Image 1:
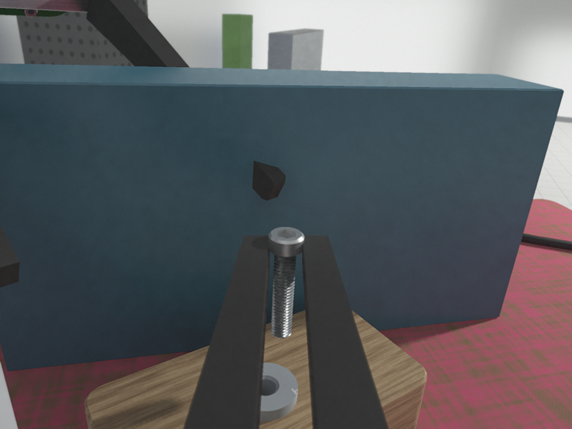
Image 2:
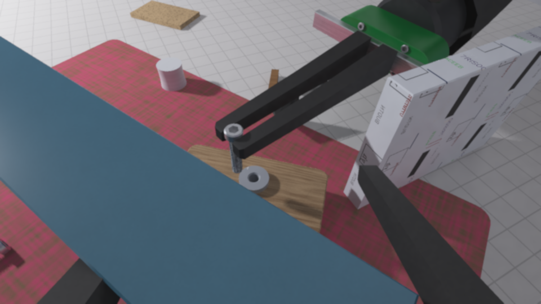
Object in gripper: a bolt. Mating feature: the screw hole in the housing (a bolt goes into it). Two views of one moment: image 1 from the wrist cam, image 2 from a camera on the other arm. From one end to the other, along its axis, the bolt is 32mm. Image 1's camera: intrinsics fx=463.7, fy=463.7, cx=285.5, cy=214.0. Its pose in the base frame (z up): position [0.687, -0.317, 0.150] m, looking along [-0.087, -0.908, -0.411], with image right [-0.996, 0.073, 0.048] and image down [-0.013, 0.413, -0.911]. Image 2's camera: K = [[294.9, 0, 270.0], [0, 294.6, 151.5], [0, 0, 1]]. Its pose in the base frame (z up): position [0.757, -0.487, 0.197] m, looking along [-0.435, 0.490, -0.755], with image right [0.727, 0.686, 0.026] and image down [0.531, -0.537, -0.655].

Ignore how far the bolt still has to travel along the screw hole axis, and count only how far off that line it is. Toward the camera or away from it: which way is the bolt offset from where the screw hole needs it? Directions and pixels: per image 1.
Away

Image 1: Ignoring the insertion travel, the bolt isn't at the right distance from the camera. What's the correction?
Bring it closer to the camera.

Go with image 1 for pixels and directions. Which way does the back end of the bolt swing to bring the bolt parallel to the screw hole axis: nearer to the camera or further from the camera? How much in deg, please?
0°

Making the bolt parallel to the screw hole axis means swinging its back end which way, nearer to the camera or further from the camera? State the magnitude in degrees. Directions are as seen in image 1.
0°

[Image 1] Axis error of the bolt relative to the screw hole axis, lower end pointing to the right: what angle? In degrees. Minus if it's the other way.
0
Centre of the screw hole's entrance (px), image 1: [265, 385]
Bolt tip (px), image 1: [281, 332]
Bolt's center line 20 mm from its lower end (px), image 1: [284, 272]
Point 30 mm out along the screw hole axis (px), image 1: [269, 295]
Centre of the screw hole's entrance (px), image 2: [253, 177]
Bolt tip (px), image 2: [237, 169]
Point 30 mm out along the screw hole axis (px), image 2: [253, 143]
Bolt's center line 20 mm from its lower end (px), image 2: [235, 145]
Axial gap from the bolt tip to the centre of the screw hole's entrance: 11.6 mm
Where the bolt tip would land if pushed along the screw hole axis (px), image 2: [238, 181]
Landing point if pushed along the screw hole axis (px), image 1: [279, 363]

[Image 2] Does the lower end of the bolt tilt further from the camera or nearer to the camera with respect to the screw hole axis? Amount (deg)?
0°
